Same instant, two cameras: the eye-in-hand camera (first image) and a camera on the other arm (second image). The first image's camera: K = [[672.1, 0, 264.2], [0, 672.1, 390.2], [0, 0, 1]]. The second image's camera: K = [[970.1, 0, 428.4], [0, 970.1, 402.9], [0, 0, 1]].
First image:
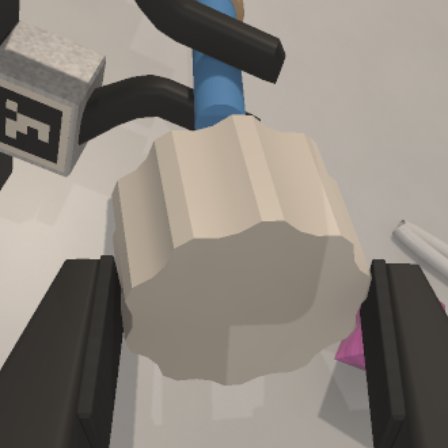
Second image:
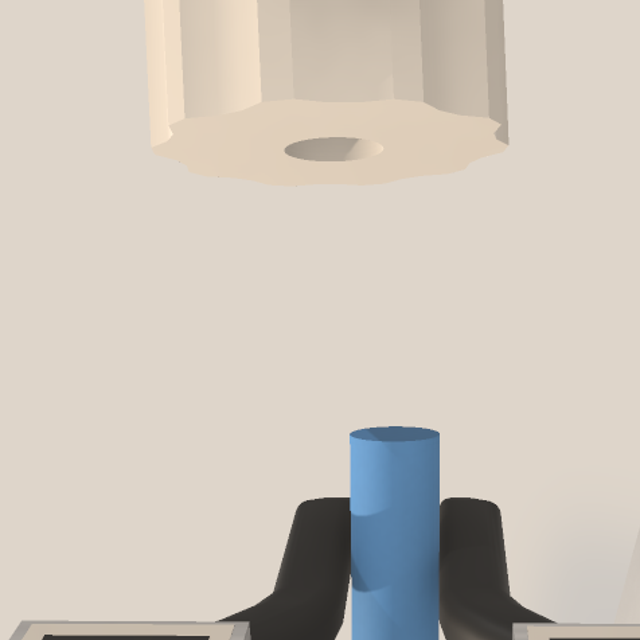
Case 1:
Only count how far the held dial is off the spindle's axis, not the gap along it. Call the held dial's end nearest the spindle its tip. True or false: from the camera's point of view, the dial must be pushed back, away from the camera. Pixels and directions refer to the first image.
True
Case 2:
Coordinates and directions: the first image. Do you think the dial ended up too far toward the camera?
Yes
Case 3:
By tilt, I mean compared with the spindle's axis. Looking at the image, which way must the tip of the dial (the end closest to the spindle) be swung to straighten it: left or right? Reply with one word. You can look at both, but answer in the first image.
right
